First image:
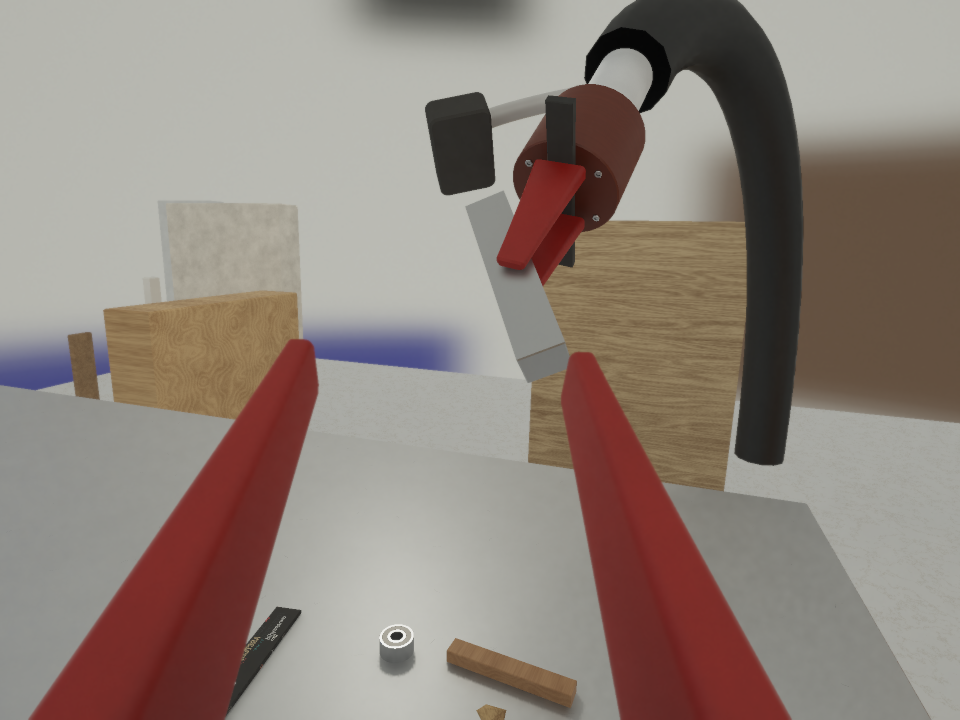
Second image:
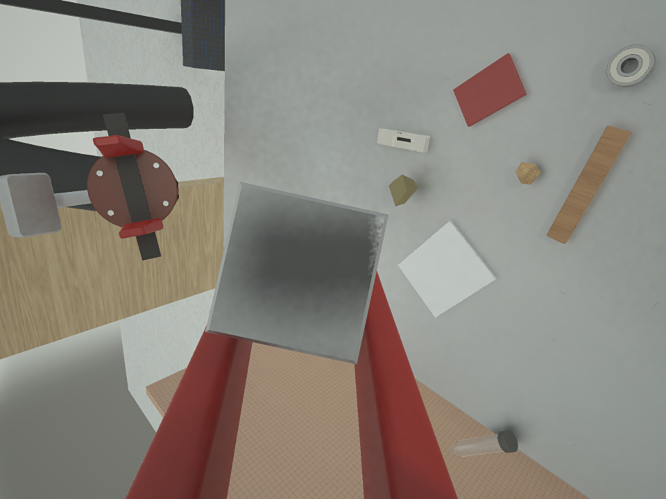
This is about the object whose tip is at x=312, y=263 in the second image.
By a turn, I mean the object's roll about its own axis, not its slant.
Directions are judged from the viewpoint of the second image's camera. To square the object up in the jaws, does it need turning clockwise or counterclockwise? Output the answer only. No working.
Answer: Counterclockwise
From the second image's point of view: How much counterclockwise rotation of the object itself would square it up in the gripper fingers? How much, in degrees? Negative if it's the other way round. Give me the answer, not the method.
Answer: 9.8
